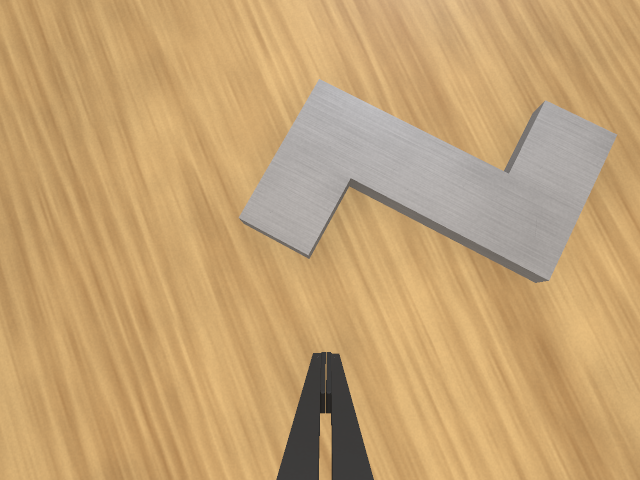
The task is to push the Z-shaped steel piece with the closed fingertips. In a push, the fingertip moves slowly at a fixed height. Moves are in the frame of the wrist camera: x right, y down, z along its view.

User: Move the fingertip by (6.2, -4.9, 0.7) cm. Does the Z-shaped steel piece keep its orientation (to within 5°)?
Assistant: No.
